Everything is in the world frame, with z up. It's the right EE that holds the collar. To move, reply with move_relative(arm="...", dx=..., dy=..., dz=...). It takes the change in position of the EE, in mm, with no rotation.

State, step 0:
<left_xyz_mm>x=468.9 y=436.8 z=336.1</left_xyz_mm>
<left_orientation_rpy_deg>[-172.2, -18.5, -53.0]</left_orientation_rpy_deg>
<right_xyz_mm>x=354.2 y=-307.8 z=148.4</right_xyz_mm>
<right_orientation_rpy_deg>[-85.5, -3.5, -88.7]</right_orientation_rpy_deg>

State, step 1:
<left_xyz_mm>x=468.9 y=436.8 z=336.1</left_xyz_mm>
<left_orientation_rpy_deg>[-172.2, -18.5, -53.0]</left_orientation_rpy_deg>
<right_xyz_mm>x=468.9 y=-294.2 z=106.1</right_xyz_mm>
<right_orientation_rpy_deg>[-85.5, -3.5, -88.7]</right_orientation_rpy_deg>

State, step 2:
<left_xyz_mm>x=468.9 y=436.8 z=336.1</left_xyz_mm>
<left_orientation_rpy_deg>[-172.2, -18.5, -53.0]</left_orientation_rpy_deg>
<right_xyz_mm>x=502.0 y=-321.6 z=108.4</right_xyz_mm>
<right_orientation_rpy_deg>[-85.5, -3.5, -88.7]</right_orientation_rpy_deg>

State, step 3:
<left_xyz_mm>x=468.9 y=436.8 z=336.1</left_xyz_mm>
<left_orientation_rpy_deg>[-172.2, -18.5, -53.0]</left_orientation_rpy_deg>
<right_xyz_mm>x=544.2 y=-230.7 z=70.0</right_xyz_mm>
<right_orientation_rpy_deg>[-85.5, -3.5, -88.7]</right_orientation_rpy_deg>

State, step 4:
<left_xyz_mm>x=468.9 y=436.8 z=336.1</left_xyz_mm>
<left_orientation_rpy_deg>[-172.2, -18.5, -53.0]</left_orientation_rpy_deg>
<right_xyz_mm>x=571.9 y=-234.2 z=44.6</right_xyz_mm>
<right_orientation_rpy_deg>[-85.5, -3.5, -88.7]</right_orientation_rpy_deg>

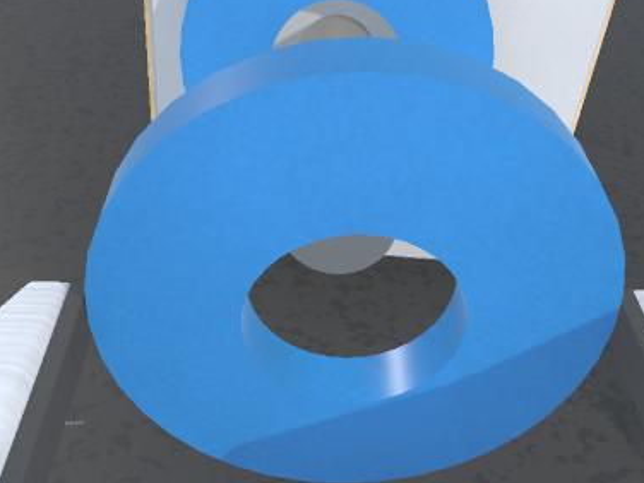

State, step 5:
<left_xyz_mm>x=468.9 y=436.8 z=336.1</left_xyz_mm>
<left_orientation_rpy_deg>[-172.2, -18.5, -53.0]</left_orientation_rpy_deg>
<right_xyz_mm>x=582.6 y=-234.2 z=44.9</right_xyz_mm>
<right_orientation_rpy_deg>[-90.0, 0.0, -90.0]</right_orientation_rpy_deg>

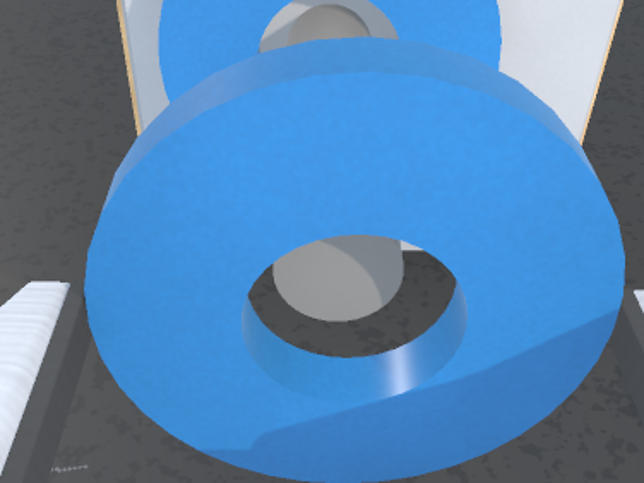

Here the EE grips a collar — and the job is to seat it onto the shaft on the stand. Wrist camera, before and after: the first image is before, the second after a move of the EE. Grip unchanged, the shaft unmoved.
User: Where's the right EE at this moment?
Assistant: x=582.6 y=-234.2 z=44.9

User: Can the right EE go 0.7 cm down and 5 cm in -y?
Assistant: move_relative(arm="right", dx=0.0, dy=-50.0, dz=-7.0)

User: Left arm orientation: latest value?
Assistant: [-172.2, -18.5, -53.0]

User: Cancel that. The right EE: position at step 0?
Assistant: x=354.2 y=-307.8 z=148.4
